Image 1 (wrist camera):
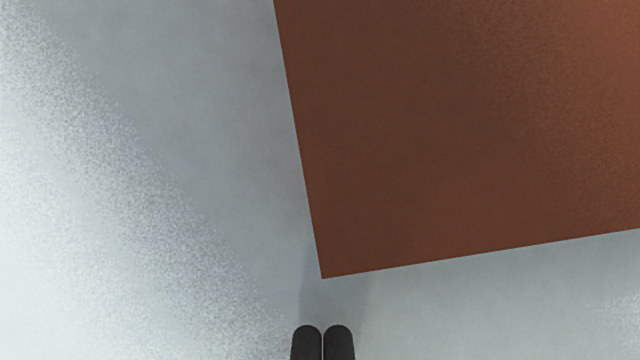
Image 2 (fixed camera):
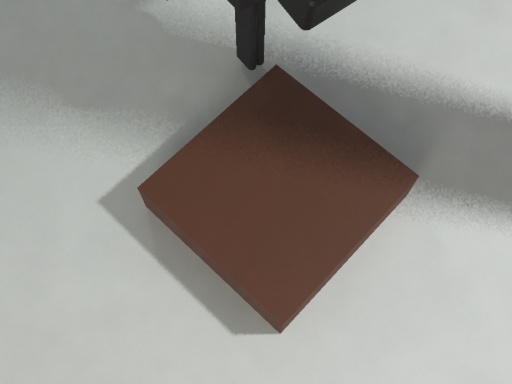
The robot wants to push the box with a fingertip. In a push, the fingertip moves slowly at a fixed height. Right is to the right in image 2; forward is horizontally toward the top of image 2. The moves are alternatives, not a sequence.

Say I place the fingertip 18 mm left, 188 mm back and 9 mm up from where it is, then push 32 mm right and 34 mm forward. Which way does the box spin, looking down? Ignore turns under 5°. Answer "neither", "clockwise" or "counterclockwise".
counterclockwise

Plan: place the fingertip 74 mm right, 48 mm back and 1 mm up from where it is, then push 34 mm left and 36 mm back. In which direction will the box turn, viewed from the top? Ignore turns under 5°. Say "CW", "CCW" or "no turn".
no turn

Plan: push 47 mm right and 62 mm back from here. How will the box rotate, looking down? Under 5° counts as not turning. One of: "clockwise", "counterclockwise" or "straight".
clockwise

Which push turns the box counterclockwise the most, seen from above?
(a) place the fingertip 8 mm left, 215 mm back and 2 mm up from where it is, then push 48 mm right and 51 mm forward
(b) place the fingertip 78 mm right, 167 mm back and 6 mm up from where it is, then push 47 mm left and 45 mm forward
(a)

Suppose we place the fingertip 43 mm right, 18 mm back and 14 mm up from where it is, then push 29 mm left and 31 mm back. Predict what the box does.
It slides, and turns counterclockwise by about 10° (seen from above).

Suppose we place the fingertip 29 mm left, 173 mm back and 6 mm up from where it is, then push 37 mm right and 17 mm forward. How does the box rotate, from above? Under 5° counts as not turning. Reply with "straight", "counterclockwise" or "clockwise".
counterclockwise

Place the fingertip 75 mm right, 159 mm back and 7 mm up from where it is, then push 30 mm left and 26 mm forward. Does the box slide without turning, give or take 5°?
Yes

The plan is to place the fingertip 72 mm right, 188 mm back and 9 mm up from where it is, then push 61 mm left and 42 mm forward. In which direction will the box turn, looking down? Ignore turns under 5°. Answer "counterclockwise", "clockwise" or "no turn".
clockwise

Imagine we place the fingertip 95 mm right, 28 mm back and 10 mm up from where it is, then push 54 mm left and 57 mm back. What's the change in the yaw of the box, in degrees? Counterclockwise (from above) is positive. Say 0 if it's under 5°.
0

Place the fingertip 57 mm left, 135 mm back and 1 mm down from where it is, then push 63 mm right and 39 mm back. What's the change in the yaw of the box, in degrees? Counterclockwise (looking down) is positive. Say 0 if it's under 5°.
8

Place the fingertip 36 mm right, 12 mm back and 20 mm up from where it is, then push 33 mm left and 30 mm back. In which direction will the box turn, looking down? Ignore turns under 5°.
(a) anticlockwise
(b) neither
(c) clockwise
a

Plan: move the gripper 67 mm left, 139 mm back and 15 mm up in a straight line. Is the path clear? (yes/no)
no
